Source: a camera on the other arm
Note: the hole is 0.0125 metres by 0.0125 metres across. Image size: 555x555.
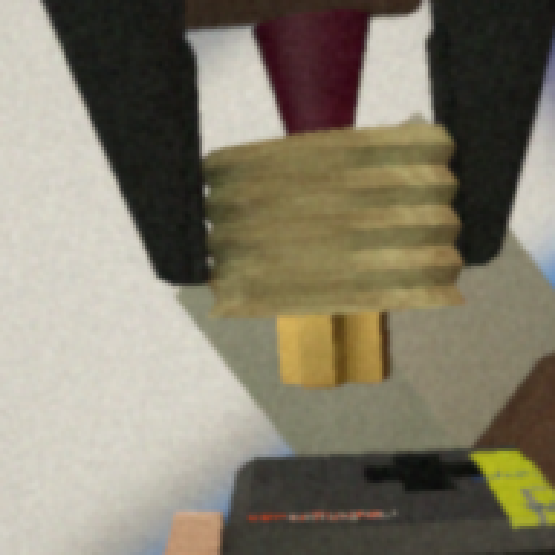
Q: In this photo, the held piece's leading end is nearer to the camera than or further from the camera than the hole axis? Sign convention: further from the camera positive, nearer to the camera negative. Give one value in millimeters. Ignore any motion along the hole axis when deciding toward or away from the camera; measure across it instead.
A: -3
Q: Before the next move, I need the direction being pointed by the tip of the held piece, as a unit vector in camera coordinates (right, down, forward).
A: [0.07, 1.00, -0.02]
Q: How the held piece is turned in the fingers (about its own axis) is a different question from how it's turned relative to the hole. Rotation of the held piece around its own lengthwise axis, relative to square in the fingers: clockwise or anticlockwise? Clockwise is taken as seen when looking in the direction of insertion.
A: Clockwise
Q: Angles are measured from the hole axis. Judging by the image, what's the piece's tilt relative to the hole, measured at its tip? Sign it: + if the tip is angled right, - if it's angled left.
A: 2°
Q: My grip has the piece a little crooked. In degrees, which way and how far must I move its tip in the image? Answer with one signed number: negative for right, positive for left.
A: 2°
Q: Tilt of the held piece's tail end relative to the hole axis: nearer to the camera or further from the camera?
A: Further
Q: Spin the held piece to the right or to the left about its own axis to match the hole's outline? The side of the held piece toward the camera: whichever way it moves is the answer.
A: Right
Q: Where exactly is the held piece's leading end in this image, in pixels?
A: (336, 380)
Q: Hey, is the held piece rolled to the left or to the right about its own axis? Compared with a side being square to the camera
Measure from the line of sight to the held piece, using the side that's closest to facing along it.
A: Left
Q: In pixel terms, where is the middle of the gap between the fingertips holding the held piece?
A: (329, 276)
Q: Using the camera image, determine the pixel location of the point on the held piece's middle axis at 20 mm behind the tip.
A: (324, 189)
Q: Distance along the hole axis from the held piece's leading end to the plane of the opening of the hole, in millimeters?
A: 11 mm
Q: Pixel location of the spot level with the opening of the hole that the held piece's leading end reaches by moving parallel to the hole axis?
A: (338, 480)
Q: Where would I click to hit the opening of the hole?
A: (423, 471)
